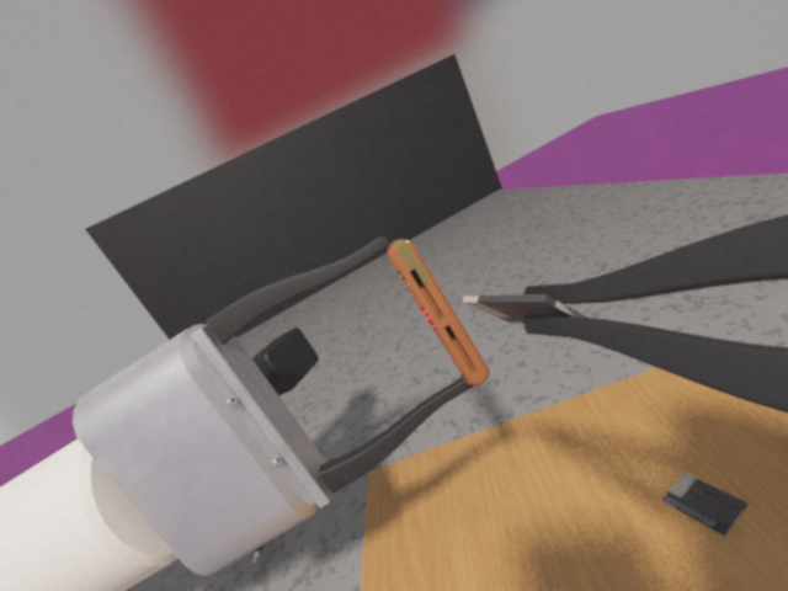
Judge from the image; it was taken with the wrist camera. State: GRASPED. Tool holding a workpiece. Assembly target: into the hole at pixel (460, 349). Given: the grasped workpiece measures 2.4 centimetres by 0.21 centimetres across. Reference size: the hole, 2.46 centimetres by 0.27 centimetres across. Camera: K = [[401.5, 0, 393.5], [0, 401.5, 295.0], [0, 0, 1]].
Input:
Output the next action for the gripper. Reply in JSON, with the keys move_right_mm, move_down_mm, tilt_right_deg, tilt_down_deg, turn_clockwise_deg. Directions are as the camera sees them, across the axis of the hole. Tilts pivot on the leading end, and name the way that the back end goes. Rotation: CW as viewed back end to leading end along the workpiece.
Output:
{"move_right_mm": -1.4, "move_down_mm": 23.8, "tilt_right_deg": -29, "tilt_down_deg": 9, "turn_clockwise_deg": 37}
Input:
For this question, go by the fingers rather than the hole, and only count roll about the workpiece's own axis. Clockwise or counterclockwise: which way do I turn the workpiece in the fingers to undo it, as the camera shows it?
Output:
counterclockwise
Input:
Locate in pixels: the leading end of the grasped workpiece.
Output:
(487, 310)
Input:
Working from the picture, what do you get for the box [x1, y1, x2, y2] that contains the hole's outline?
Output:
[443, 324, 477, 373]
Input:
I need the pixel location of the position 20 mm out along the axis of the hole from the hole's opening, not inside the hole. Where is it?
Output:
(472, 364)
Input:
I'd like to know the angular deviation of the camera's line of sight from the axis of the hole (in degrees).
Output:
21
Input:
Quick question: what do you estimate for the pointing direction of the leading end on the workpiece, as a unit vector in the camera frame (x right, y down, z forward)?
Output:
[-0.54, 0.02, 0.84]
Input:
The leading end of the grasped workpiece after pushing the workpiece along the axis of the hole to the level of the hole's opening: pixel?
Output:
(465, 295)
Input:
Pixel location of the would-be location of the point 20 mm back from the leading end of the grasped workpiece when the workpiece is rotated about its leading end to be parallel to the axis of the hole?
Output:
(506, 323)
